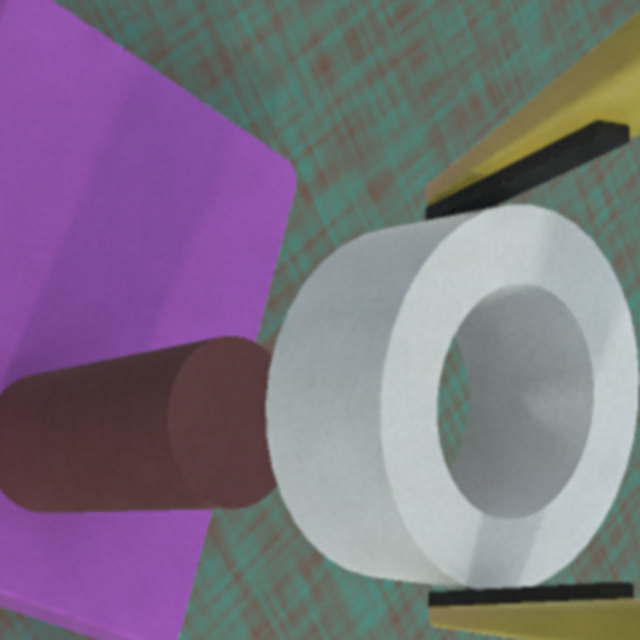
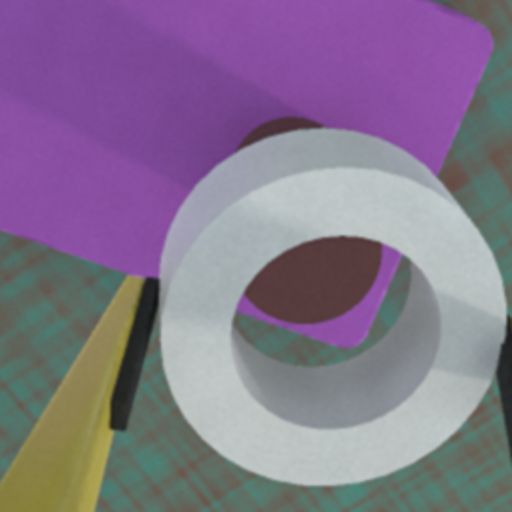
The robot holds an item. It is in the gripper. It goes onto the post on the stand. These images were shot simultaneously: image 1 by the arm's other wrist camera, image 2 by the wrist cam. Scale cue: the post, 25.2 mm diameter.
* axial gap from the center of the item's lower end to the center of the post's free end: 26.0 mm
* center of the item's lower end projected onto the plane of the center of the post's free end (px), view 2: [306, 228]
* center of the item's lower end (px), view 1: [396, 406]
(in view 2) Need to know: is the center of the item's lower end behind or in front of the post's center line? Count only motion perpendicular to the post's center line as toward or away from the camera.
in front
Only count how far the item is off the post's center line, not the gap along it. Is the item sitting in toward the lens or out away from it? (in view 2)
in
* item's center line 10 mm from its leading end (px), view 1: [458, 404]
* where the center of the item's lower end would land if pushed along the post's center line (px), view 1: [256, 421]
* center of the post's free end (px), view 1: [234, 422]
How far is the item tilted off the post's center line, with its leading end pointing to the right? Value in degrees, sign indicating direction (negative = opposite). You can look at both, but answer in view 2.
-3
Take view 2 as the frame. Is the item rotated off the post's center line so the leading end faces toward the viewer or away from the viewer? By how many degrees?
3° toward
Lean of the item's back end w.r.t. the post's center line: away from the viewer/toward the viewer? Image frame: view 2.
away
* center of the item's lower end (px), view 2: [317, 281]
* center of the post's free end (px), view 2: [306, 253]
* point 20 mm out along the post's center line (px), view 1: [338, 411]
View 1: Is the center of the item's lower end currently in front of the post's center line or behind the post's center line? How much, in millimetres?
4.3 mm behind
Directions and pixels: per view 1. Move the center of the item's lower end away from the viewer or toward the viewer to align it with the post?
toward
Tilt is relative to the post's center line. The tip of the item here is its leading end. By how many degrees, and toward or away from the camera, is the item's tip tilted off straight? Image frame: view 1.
3 degrees, away from the camera.
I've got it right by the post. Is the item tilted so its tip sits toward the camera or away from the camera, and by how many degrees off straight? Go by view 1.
Tip away from the camera, 3°
